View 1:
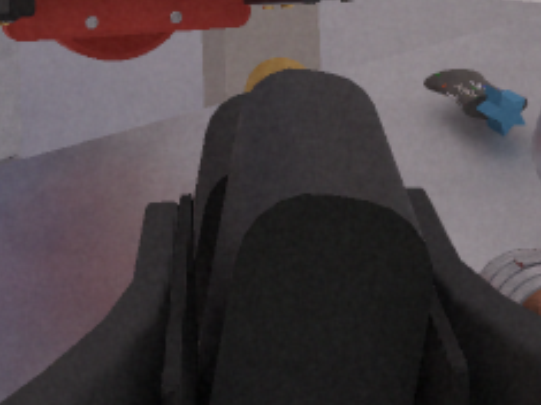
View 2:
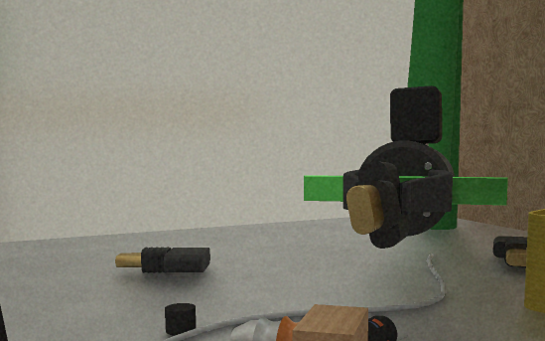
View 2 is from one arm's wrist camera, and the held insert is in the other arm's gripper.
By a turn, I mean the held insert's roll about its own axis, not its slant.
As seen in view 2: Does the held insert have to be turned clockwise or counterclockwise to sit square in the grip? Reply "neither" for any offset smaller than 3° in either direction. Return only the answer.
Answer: Clockwise
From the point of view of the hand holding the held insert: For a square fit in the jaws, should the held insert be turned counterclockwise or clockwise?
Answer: Counterclockwise
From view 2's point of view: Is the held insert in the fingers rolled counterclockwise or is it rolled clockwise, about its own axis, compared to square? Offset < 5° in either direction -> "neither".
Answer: Counterclockwise
